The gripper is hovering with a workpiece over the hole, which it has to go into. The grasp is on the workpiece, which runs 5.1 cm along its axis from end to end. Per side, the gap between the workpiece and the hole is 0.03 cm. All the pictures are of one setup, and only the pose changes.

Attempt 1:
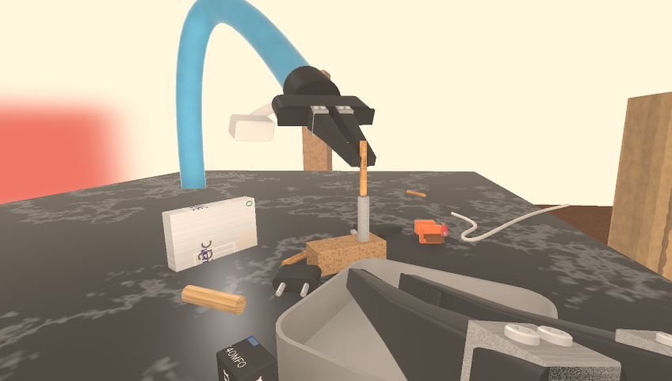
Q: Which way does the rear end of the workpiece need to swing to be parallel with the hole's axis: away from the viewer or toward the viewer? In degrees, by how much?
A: 0°
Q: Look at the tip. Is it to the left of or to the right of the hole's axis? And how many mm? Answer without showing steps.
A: 0.0 mm
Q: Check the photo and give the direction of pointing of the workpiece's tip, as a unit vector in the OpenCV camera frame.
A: [0.02, 0.98, 0.18]

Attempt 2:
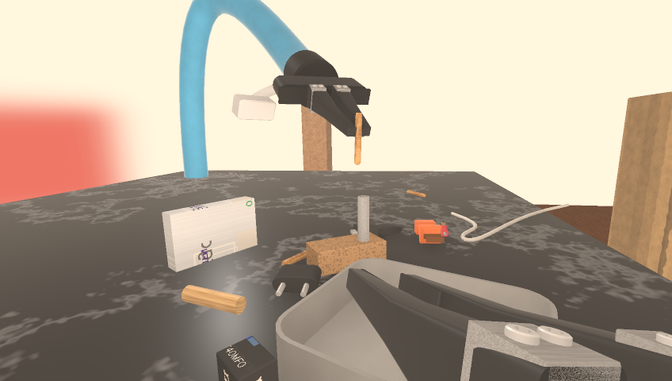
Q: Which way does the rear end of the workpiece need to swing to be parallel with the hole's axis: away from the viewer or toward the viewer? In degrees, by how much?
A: toward, 13°
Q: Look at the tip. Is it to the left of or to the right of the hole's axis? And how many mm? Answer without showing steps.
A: left, 5.6 mm
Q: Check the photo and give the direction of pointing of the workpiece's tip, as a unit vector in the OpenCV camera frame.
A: [-0.03, 1.00, -0.05]
